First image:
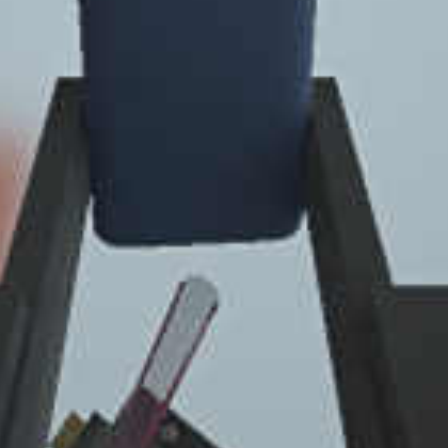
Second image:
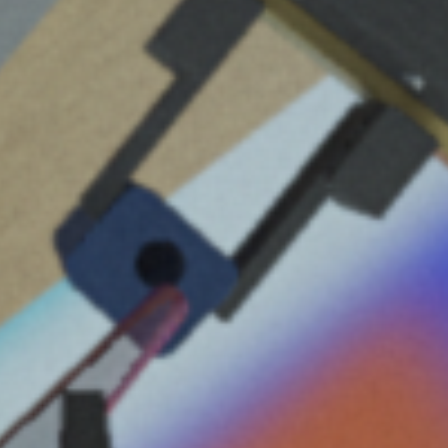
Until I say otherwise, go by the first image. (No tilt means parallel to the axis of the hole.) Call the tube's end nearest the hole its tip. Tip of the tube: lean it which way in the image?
Left
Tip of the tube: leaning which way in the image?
Right
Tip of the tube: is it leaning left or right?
Right.
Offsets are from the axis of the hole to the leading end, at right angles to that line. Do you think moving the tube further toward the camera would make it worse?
No
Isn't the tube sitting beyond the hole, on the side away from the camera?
Yes
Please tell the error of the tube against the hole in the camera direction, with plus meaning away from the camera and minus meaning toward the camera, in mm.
+5.3 mm
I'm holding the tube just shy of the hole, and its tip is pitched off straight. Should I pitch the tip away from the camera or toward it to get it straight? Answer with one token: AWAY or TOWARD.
AWAY
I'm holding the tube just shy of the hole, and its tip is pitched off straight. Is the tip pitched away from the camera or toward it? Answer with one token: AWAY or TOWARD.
TOWARD
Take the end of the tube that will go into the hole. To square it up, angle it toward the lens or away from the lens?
Away from the lens
